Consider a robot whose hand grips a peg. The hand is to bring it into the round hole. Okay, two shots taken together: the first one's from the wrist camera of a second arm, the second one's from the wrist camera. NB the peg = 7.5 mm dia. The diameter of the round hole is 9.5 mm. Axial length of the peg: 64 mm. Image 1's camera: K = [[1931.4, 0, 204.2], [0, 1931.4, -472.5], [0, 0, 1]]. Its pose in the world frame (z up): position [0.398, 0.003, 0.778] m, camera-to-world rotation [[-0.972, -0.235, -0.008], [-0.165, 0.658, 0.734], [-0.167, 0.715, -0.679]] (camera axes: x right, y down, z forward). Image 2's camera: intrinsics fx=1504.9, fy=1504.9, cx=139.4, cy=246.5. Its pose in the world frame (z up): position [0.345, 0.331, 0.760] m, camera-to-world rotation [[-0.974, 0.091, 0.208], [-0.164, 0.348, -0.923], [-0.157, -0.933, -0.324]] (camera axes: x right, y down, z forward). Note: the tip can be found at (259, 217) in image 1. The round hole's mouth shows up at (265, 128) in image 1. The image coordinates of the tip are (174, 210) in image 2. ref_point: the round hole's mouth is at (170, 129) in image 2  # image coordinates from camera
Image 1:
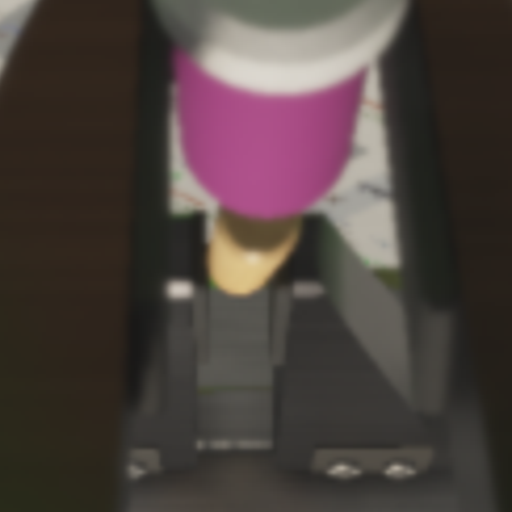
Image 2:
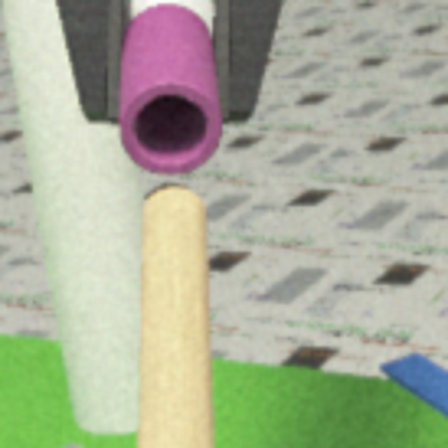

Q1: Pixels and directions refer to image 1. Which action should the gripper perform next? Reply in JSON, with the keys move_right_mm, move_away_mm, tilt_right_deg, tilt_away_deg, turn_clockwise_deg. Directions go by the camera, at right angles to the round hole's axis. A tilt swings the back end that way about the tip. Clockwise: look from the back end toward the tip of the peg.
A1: {"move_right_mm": 0.0, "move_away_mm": 0.1, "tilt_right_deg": 2, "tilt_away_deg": -11, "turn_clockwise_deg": 0}

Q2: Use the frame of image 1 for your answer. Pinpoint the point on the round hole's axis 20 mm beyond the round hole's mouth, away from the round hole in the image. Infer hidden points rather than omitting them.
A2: (259, 202)

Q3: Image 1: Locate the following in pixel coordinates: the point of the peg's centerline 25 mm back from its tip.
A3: (250, 236)

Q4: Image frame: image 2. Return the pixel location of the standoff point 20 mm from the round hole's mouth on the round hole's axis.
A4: (173, 195)

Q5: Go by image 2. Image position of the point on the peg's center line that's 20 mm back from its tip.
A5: (175, 324)

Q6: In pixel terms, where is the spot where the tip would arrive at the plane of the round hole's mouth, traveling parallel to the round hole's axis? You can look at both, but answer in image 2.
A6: (170, 129)

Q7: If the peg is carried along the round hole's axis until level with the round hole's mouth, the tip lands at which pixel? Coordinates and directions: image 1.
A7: (266, 129)
